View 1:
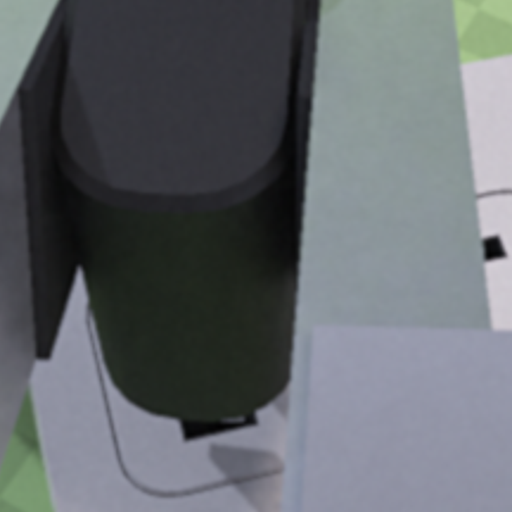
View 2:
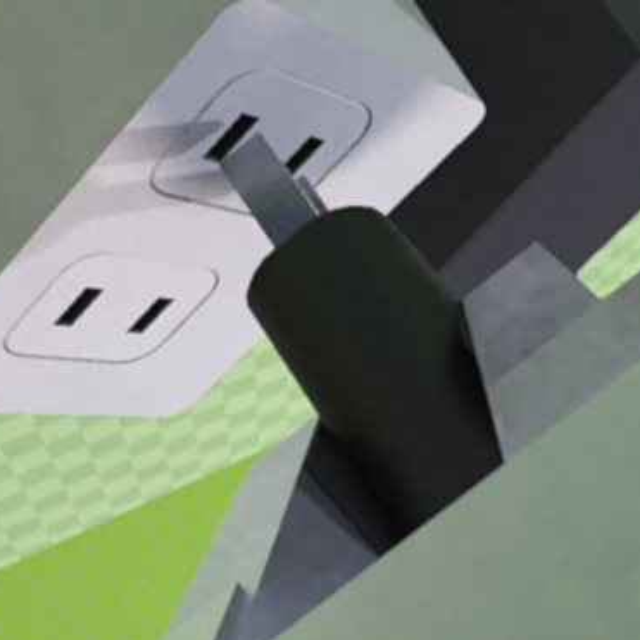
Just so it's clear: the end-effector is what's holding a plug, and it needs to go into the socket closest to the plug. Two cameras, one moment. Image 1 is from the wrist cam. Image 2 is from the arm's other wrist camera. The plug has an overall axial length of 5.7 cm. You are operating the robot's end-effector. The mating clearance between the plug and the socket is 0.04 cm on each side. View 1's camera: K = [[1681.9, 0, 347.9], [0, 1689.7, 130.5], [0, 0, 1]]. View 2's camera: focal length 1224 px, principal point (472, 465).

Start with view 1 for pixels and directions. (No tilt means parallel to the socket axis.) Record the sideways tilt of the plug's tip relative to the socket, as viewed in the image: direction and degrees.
Right, 4°

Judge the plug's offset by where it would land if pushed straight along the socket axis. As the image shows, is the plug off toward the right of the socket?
Yes

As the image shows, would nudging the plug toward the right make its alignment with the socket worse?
Yes

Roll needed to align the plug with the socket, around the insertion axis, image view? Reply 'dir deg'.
ccw 18

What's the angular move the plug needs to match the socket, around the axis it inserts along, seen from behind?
18 degrees counterclockwise

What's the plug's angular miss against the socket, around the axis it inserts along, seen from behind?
18 degrees clockwise
